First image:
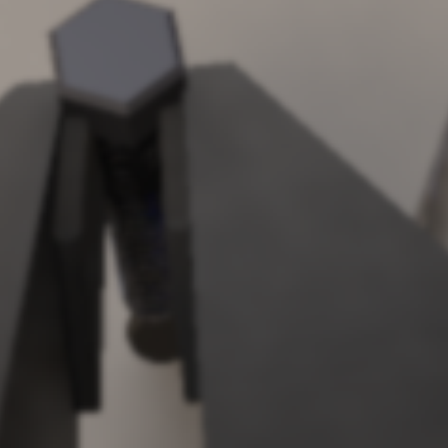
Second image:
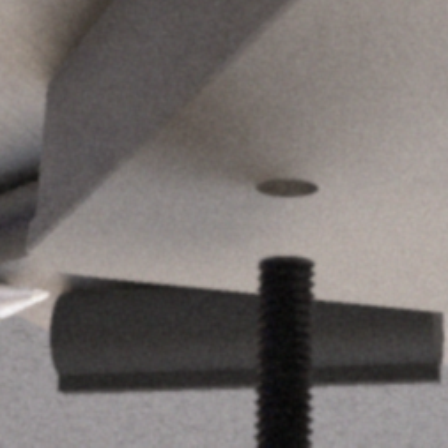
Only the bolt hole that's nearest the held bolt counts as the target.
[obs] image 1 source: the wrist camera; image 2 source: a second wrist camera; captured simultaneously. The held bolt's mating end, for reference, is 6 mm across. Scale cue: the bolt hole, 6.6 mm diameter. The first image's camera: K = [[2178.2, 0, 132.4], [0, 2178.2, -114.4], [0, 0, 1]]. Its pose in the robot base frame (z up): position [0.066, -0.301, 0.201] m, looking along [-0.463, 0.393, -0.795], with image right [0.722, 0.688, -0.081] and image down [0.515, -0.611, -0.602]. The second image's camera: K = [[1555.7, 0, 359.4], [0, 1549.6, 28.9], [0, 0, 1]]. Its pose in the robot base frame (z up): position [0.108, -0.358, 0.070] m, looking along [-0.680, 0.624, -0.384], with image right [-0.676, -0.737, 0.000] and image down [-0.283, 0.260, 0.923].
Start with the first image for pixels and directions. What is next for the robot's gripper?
It's lined up and straight, so slide it straight in.
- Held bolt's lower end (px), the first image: (154, 292)
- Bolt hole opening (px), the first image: (162, 330)
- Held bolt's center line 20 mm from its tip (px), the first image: (136, 176)
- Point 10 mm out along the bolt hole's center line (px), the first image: (154, 278)
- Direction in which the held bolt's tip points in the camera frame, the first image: [0.08, 0.60, 0.79]
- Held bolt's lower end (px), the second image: (286, 262)
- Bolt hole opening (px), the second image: (287, 188)
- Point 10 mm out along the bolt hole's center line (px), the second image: (285, 283)
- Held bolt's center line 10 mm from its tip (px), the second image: (284, 360)
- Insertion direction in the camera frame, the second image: [0.00, -0.92, 0.38]
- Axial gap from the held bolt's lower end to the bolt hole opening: 7.9 mm
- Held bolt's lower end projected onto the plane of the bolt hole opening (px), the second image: (287, 187)
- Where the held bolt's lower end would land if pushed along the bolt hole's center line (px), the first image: (161, 332)

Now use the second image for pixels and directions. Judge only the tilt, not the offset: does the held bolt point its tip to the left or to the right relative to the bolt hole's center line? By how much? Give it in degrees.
0 deg
